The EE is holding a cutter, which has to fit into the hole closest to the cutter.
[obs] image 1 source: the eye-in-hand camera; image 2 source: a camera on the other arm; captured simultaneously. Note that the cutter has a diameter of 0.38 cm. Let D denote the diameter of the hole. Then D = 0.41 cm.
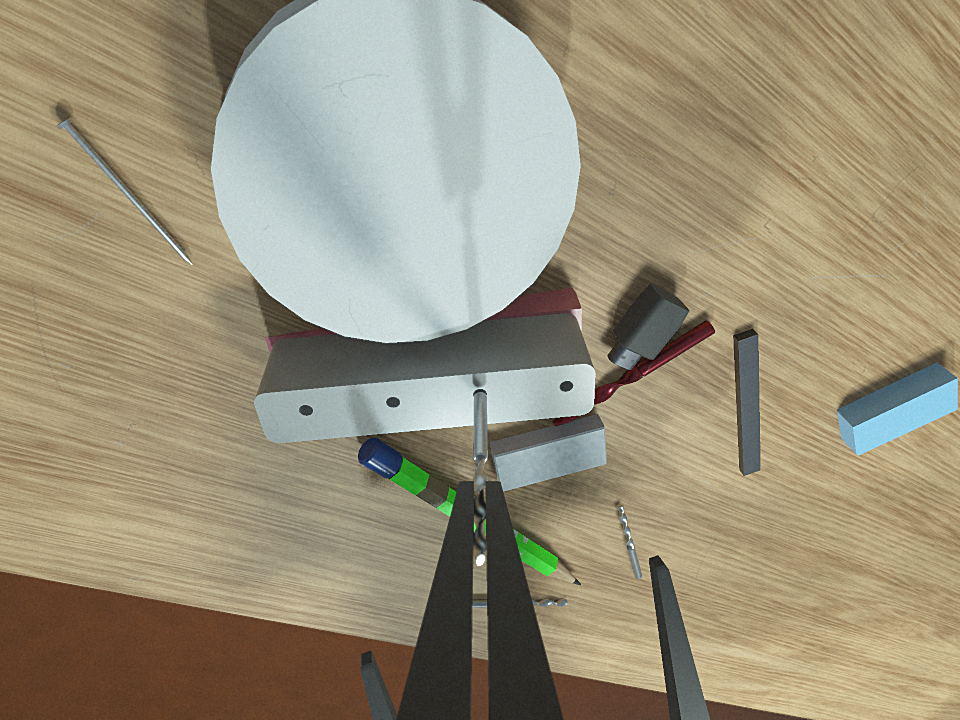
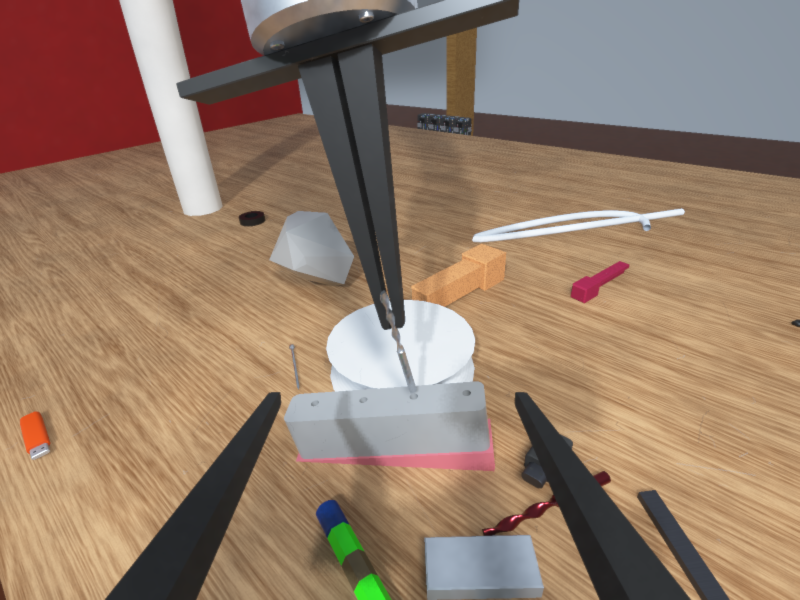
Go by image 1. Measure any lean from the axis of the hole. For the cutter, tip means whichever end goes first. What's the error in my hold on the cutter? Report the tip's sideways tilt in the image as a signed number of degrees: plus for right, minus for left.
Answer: 3.7°
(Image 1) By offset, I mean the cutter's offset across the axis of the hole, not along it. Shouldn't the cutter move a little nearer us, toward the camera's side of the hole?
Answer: No
